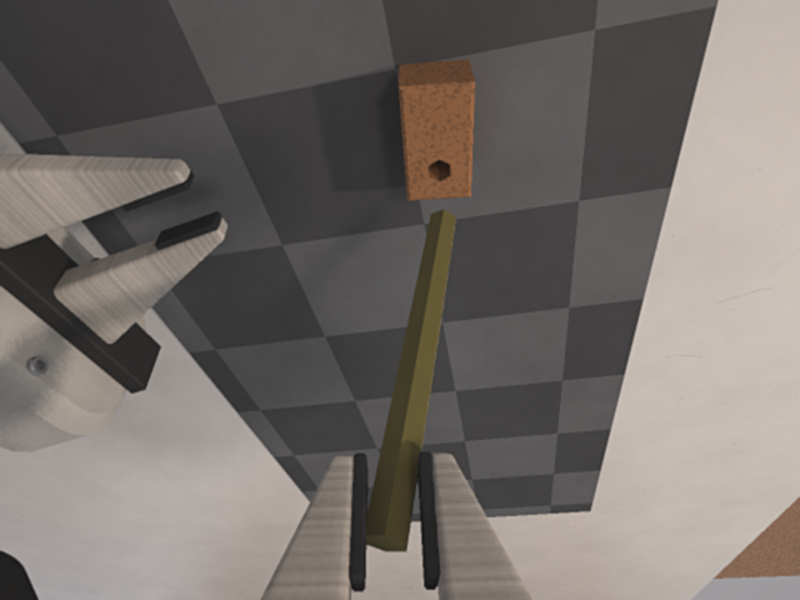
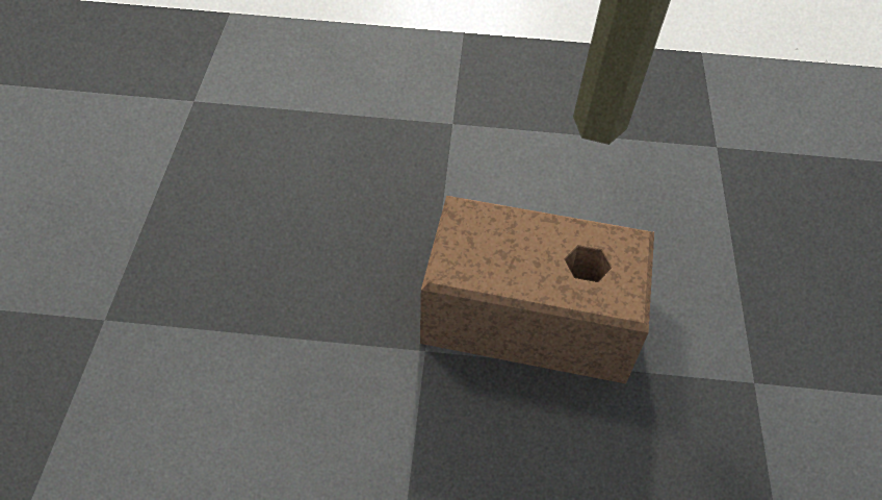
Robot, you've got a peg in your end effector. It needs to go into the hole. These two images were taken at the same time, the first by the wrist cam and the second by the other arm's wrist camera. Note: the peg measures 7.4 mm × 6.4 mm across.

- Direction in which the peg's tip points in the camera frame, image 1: [0.17, -0.71, 0.68]
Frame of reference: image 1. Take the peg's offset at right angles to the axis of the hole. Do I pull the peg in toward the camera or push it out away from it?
Push it out away from the camera, 4 mm.
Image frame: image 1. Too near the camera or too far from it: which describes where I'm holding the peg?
Too near the camera.
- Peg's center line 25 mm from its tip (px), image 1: [430, 288]
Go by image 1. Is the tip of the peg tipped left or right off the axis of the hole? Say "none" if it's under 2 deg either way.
Right
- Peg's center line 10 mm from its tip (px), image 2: [614, 73]
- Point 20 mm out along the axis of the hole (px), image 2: [611, 182]
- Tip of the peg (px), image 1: [443, 221]
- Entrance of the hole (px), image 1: [439, 171]
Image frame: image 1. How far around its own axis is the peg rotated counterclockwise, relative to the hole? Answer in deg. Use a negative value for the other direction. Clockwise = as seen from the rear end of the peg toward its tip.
-5
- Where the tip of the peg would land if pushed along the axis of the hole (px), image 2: [564, 261]
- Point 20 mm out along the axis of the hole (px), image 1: [442, 207]
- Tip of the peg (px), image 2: [599, 122]
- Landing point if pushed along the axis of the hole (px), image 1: [437, 159]
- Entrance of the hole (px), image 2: [588, 263]
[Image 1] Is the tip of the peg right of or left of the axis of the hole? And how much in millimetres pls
0 mm
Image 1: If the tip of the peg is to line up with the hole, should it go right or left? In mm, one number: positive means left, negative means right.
0
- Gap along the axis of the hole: 32 mm
